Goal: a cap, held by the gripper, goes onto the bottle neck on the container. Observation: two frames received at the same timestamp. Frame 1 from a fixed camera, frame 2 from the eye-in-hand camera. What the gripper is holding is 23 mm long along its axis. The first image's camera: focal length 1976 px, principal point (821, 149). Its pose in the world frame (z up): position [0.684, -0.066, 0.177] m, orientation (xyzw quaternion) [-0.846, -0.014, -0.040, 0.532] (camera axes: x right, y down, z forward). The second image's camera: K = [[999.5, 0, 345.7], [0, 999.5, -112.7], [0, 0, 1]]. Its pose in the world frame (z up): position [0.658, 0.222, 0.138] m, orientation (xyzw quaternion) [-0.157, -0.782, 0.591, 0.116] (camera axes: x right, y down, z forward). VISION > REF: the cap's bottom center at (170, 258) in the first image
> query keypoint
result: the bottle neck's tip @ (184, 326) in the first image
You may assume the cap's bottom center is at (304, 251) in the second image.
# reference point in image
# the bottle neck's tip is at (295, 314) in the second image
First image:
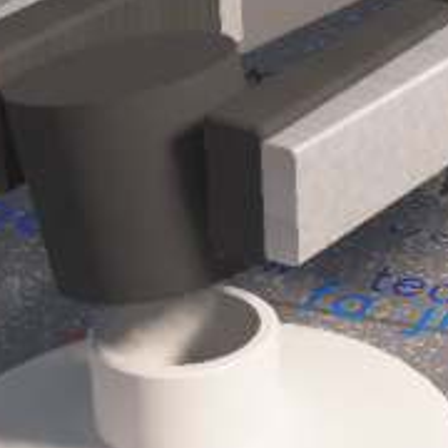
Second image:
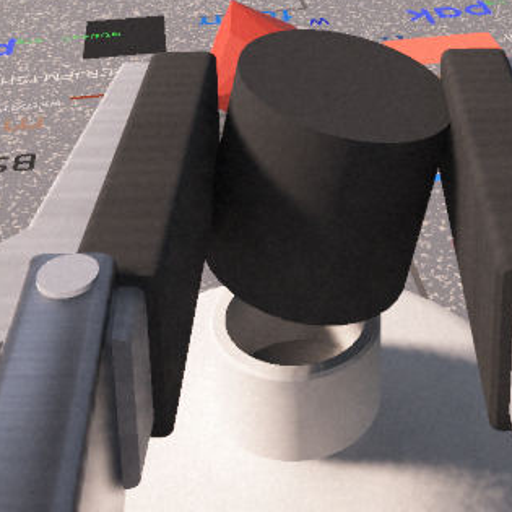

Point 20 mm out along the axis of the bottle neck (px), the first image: (173, 167)
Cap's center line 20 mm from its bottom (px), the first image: (126, 88)
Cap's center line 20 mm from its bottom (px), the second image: (341, 101)
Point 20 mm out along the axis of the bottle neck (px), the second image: (292, 164)
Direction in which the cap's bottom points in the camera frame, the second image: [-0.22, 0.94, 0.28]
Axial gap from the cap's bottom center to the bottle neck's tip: 8.5 mm
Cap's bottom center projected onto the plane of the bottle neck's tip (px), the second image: (305, 313)
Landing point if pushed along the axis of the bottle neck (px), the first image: (174, 324)
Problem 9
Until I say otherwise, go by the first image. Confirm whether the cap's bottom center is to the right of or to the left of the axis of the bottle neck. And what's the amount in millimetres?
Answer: Left, 1.0 mm
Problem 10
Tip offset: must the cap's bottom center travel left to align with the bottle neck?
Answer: No
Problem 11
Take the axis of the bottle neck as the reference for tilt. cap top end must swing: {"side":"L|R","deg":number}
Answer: {"side":"R","deg":10}
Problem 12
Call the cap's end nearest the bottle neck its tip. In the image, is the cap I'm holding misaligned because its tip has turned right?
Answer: Yes
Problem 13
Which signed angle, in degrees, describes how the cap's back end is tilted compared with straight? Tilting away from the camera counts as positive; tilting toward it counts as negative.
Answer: +9°
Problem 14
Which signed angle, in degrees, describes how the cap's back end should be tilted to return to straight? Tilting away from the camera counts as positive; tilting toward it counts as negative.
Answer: -9°
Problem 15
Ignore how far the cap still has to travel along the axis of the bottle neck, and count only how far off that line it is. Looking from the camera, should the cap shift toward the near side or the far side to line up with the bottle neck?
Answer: Near side
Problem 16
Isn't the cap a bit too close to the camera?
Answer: No
